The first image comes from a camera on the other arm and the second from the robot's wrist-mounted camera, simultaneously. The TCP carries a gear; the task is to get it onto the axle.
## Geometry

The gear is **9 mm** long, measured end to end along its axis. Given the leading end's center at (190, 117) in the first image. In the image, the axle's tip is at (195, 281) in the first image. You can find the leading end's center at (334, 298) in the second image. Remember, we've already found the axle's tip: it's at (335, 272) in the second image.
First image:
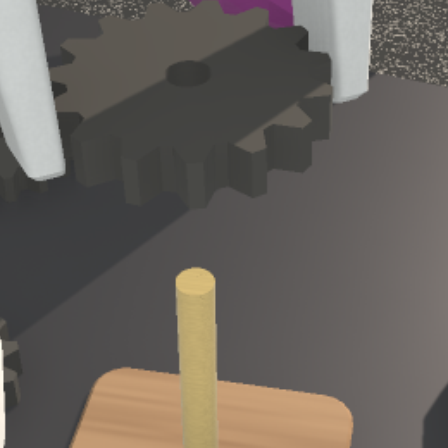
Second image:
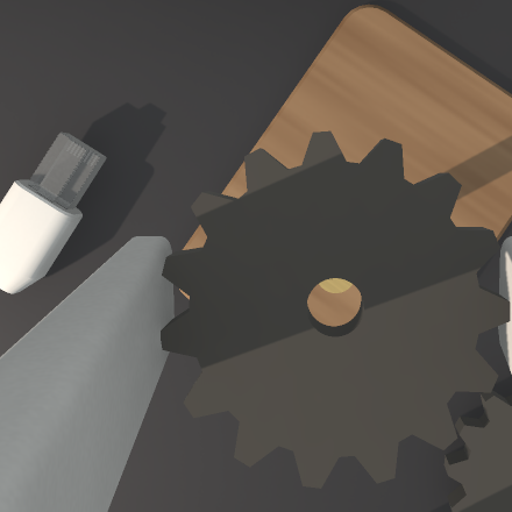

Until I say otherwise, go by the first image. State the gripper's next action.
It's lined up and straight, so push it straight on.
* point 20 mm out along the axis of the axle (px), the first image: (192, 200)
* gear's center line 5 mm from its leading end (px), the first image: (189, 92)
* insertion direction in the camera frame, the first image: [-0.02, 0.79, 0.61]
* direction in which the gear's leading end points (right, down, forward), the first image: [0.01, 0.79, 0.61]
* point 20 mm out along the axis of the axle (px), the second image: (335, 284)
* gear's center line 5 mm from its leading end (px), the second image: (334, 303)
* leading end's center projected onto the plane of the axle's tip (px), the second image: (334, 272)
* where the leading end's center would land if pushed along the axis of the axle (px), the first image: (196, 281)

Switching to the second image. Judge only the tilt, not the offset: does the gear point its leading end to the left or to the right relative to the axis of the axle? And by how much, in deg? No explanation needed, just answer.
left, 1°
